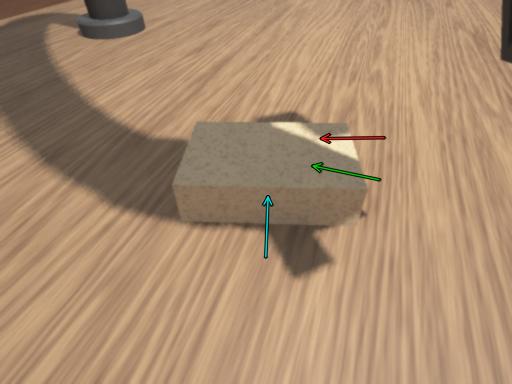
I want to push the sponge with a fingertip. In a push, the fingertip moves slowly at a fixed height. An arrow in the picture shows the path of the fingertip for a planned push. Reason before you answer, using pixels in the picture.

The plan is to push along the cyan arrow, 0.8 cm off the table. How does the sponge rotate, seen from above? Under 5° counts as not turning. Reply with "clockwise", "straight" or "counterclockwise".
Center of mass: [269, 169]
Path: [265, 257] to [268, 196]
The line of the push goes through the center of mass.
That leaves almost no lever to turn it.
Answer: straight
